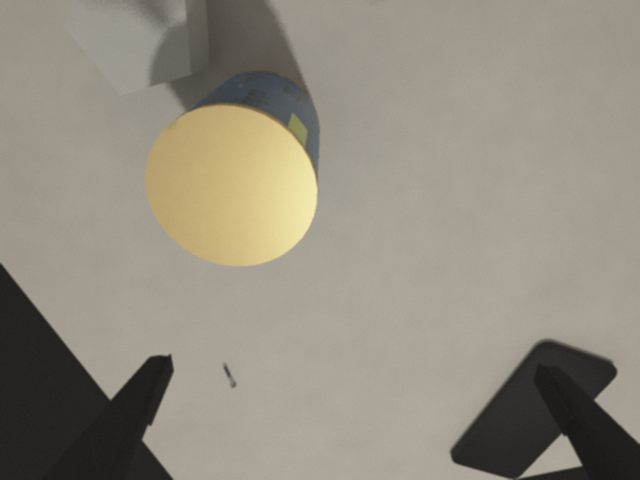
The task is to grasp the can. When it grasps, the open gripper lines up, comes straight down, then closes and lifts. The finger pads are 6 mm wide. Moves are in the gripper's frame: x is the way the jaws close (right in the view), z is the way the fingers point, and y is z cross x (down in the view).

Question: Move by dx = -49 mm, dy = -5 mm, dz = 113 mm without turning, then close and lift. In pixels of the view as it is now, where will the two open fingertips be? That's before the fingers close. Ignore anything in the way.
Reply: (141, 185) and (338, 190)

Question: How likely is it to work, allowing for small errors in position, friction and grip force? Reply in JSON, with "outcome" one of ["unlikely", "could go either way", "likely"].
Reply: {"outcome": "likely"}
